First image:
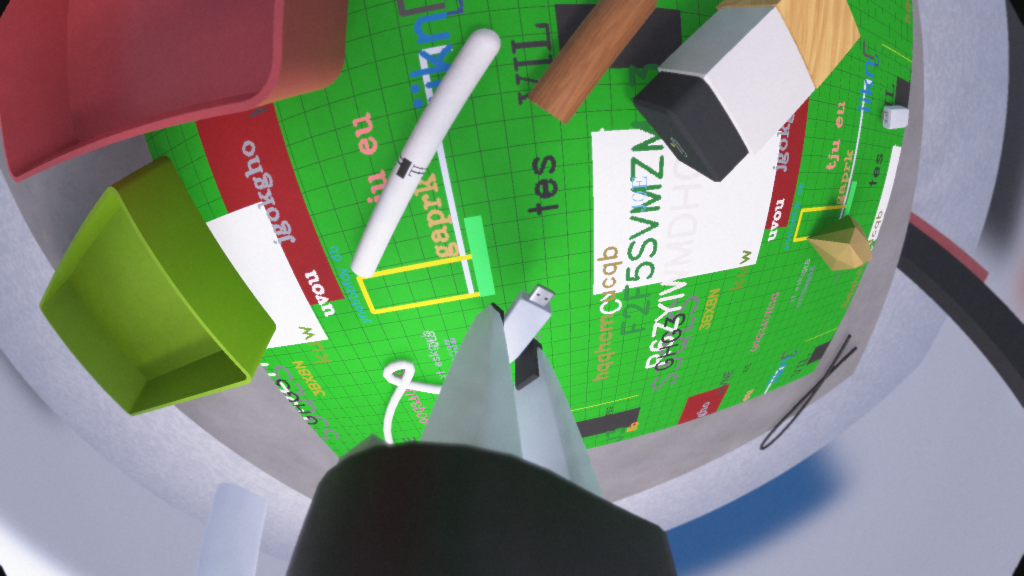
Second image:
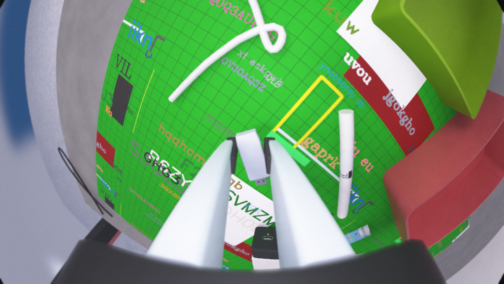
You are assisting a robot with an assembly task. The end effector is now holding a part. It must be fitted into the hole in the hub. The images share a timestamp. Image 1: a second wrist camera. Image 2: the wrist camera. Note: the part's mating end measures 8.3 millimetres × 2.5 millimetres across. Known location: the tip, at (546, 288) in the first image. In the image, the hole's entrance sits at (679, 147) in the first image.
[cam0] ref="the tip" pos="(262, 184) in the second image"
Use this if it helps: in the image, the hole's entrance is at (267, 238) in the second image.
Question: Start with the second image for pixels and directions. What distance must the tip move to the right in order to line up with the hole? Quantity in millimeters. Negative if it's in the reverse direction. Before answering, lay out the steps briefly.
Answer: Tip at (262, 184), hole at (267, 238)
Gap along the axis ≈ 73.0 mm
Pushed straight in, it lands at (266, 241)
Its miss has a component of 1.8 px to the left
Scale that way ≈ 1.03 px/mm
Offset = 1.8 / 1.03 = 1.7 mm
Final answer: 1.7
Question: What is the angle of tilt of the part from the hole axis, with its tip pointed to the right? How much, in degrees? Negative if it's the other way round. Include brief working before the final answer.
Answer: Tip at (262, 184)
30 mm back along its center line: (249, 146)
If it were straight, that would be at (259, 145)
The difference has a component of 9.3 px to the left
At about 1.62 px/mm, that's 9.3 / 1.62 = 5.7 mm
Its back end leans asin(5.7 / 30) = 11° that way, so its tip points to the right
Final answer: 11
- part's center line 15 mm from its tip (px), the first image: (526, 316)
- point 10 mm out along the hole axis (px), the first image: (660, 165)
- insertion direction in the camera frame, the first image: [0.66, -0.66, -0.37]
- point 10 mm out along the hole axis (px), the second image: (267, 232)
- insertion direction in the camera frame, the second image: [0.09, 0.90, 0.43]
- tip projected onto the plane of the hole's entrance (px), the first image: (686, 152)
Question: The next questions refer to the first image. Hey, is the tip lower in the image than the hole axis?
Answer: yes
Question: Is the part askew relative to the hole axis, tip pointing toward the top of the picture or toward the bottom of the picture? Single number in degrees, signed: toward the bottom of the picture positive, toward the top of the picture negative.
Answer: -9
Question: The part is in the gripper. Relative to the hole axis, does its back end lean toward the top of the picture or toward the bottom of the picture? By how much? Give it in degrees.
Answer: 9° down
